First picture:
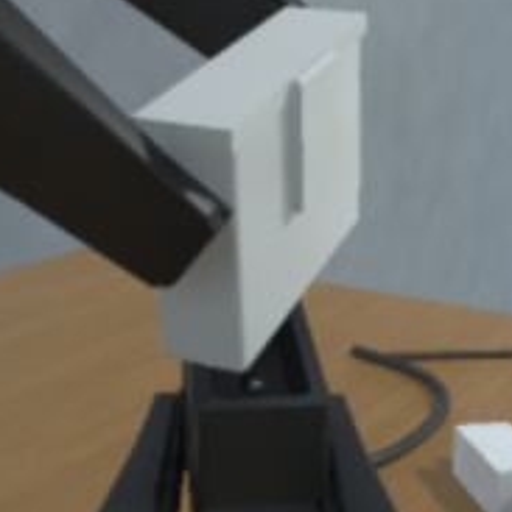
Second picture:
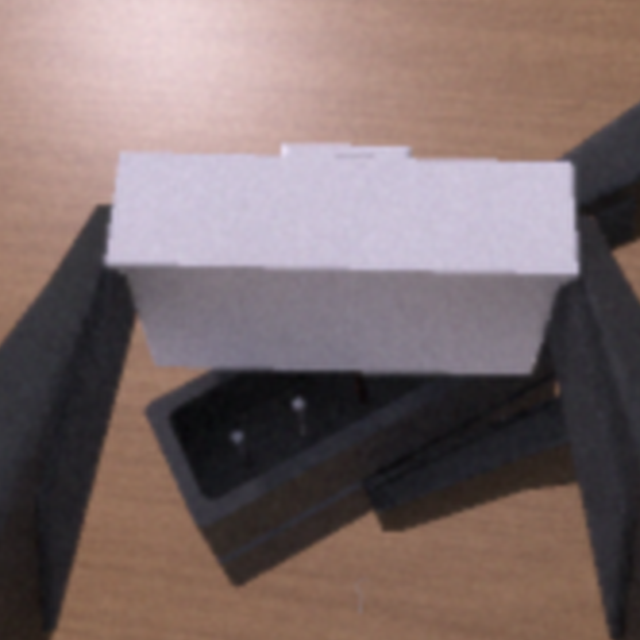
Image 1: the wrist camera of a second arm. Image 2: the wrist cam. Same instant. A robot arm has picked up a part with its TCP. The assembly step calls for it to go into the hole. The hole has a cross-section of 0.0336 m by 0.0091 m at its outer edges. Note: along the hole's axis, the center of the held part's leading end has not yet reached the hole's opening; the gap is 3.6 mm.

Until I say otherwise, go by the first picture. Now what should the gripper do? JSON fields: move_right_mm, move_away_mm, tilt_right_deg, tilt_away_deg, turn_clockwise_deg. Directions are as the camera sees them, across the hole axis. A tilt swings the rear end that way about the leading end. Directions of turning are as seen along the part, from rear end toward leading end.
{"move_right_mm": -2.6, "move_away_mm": 0.1, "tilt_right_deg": 3, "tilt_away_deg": 4, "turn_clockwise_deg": -29}
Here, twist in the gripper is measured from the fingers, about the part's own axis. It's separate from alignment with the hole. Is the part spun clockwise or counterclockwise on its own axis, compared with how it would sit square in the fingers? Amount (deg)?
0 degrees
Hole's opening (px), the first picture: (245, 309)
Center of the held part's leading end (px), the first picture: (270, 279)
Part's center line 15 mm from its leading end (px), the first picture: (266, 145)
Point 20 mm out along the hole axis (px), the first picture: (248, 127)
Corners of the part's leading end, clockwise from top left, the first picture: (291, 206), (360, 217), (243, 375), (158, 356)
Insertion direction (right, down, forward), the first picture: [-0.02, 0.93, 0.36]
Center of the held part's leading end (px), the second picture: (344, 324)
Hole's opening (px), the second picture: (356, 365)
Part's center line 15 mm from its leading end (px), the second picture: (344, 257)
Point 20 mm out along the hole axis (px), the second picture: (338, 275)
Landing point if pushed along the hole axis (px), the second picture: (347, 339)
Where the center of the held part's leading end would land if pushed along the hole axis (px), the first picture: (270, 310)
